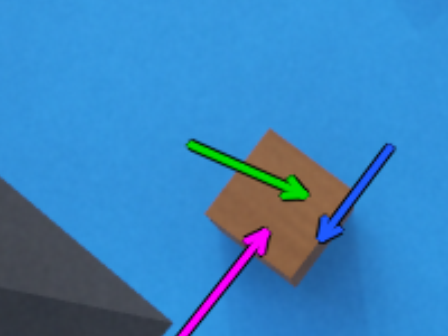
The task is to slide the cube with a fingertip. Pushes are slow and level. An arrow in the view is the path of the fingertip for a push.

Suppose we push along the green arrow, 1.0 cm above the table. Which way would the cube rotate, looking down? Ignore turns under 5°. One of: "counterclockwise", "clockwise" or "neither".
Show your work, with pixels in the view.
The push goes from [190, 144] to [303, 194].
In the view, it goes mostly right.
The center of mass is at [283, 212].
The push's line passes above the center of mass.
Pushing right, above the center of mass, turns it clockwise.
Answer: clockwise
